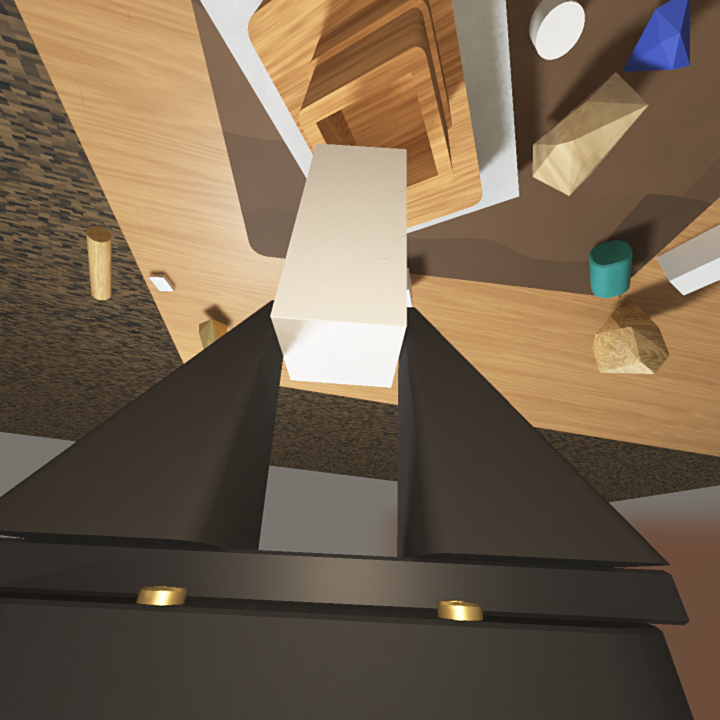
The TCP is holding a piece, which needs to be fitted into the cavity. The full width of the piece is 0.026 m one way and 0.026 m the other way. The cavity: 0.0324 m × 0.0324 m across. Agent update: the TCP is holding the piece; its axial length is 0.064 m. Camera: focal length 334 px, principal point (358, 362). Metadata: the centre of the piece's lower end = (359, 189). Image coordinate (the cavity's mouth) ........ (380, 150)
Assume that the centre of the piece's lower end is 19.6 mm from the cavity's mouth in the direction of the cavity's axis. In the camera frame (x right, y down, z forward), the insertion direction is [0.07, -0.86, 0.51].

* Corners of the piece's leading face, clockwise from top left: (316, 143), (406, 149), (395, 226), (322, 221)
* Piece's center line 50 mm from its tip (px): (345, 310)
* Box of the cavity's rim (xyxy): [315, 72, 438, 206]
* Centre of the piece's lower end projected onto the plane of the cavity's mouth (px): (363, 156)
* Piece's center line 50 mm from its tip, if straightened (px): (345, 310)
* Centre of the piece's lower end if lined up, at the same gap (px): (377, 183)
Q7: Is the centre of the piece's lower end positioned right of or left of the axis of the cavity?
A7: Left
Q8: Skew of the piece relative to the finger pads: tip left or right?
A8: Right
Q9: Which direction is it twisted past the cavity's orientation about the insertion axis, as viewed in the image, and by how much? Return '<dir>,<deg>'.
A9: clockwise,27
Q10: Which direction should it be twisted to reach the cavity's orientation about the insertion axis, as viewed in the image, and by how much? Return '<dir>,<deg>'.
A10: counterclockwise,27
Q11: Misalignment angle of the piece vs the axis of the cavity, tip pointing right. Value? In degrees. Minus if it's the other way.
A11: 0
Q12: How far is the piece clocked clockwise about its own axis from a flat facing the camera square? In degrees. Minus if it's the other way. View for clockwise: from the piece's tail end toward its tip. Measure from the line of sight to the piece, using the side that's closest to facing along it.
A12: -5
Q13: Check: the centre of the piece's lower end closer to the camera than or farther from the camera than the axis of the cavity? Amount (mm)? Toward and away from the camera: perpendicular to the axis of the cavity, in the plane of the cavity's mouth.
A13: Farther, 3 mm
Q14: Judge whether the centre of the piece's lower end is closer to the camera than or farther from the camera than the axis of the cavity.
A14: Farther
